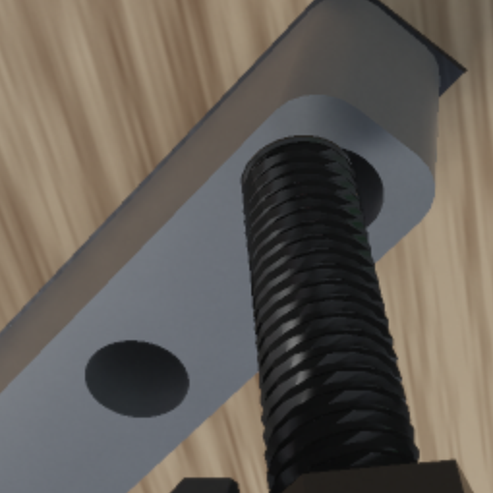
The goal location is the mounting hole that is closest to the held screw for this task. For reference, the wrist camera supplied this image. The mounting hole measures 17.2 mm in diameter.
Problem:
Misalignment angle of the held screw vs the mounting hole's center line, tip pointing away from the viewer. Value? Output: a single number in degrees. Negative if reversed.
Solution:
-6

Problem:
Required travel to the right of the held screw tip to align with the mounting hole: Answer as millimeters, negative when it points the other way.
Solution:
+5.1

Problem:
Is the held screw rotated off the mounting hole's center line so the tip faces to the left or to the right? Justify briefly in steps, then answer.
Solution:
Tip at [297, 175]
30 mm back along its center line: [323, 337]
If it were straight, that would be at [259, 312]
The difference has a component of 69.2 px to the right
At about 8.65 px/mm, that's 69.2 / 8.65 = 8.0 mm
Its tail end leans asin(8.0 / 30) = 15° that way, so its tip points to the left
Answer: left

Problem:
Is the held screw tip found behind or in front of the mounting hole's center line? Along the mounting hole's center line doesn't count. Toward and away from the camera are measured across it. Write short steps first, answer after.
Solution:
Tip at [297, 175], mounting hole at [328, 193]
Gap along the axis ≈ 9.5 mm
Pushed straight in, it lands at [307, 142]
Its miss has a component of 45.4 px toward the viewer
Scale that way ≈ 5.54 px/mm
Offset = 45.4 / 5.54 = 8.2 mm
Answer: in front
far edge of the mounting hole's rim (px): [317, 237]
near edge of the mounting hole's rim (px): [340, 147]
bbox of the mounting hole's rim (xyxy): [273, 146, 383, 238]
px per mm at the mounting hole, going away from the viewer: 5.4
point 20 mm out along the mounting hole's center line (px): [311, 272]
